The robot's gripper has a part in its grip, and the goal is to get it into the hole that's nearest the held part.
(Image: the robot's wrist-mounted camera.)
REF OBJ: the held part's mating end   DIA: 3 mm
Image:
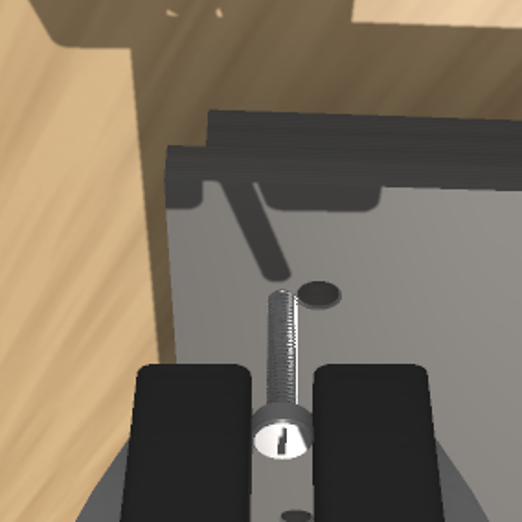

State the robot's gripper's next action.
Tilt the part's back end 9° further from the camera, pivoting on its tip. Move the part 3.7 mm to the right and 1.9 mm further from the camera. Then slide it straight in.
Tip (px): (282, 299)
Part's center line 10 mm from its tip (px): (282, 371)
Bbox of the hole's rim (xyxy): [297, 282, 339, 308]
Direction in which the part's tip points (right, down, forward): [0.00, -0.72, 0.69]
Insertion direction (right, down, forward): [0.01, -0.82, 0.57]
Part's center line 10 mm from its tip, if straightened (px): (280, 381)
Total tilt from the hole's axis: 9°
